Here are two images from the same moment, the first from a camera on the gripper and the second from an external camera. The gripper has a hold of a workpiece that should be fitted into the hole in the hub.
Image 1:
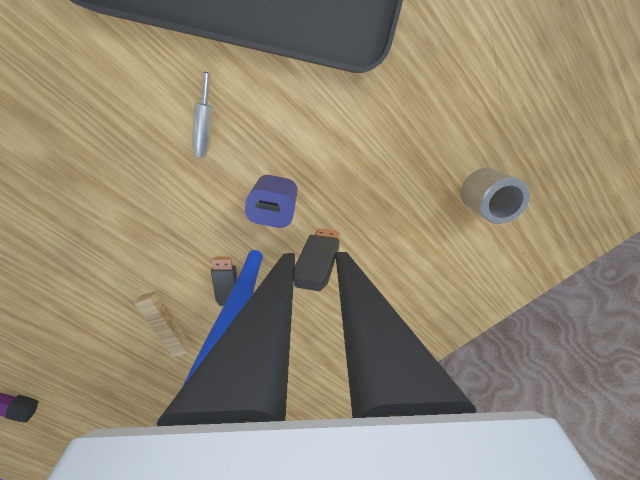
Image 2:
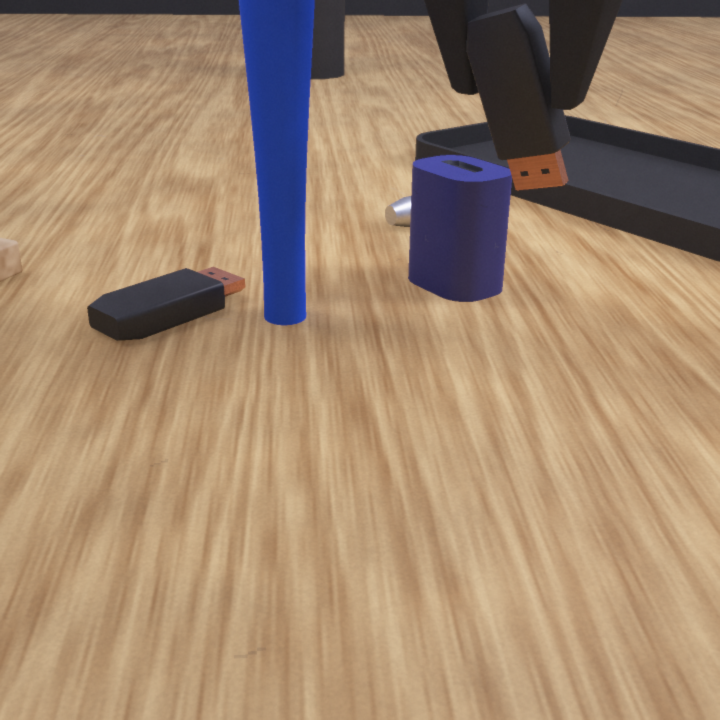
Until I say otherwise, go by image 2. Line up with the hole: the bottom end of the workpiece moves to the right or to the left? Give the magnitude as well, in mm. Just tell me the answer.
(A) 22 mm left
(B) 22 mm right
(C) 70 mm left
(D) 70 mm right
A
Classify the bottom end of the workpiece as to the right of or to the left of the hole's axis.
right
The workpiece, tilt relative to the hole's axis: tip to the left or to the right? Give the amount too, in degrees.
20.2 deg right
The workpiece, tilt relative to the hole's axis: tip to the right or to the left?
right
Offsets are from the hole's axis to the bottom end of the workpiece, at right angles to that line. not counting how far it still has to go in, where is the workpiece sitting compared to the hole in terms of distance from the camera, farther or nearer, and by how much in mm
nearer, 32 mm
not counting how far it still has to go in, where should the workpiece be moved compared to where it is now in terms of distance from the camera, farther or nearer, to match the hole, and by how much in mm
farther, 32 mm
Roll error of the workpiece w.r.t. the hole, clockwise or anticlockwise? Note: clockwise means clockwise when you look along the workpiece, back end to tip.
anticlockwise
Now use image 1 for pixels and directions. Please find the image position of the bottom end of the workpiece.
(327, 231)
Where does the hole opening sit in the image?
(267, 205)
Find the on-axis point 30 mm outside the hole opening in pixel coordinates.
(259, 227)
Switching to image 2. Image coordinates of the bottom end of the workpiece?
(543, 184)
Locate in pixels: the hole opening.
(463, 165)
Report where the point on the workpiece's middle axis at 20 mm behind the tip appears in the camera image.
(522, 108)
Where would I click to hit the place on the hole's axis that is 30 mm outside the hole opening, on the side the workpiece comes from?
(470, 57)
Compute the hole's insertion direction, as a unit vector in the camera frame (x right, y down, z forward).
[-0.01, 0.90, 0.44]
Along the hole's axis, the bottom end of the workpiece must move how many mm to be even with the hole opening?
4 mm
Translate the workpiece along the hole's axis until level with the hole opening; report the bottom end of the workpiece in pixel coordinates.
(542, 201)
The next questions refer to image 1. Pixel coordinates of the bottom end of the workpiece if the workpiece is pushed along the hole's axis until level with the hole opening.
(327, 228)
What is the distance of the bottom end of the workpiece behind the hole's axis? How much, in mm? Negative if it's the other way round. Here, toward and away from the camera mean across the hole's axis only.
11
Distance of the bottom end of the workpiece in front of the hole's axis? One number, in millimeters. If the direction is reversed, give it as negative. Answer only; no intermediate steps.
-11
